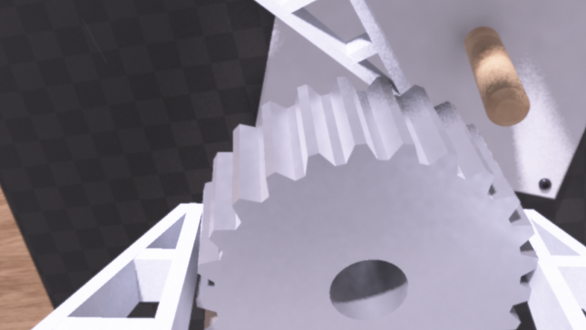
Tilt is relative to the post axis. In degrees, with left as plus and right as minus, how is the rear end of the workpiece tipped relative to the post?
-8°
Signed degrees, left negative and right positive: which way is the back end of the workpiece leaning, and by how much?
+8°
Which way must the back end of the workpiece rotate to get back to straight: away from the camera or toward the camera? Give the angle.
Toward the camera, 4°
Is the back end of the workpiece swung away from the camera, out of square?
Yes
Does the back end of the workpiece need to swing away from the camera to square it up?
No
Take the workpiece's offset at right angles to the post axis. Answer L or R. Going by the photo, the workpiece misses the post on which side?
L
